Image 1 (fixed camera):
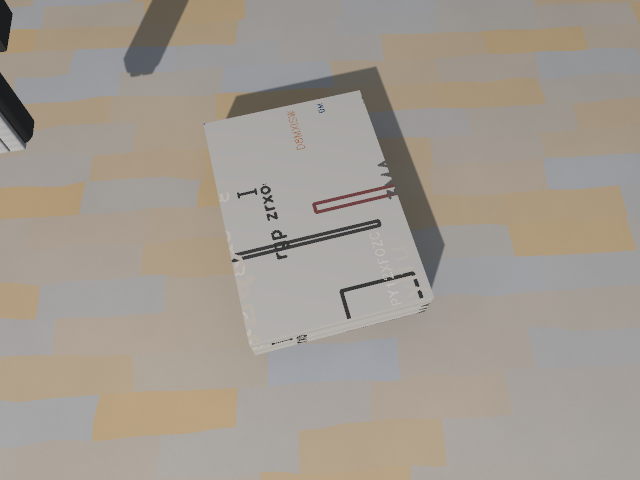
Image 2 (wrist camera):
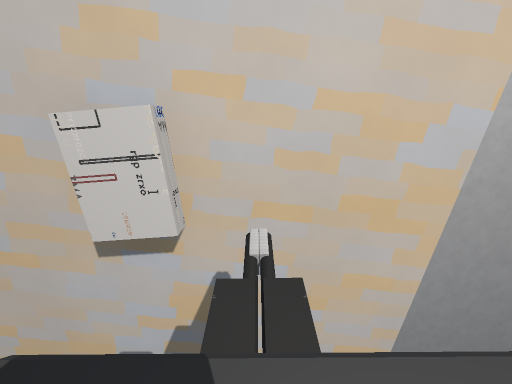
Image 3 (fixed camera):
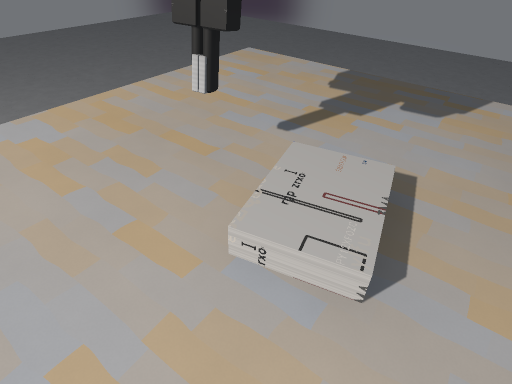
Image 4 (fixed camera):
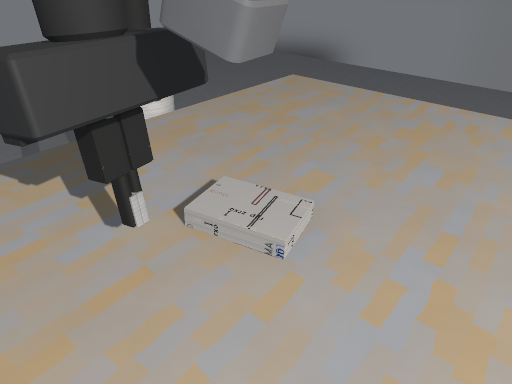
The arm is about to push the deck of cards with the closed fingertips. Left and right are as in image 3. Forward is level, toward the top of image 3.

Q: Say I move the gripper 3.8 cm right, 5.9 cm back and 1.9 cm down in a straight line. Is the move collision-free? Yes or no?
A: Yes
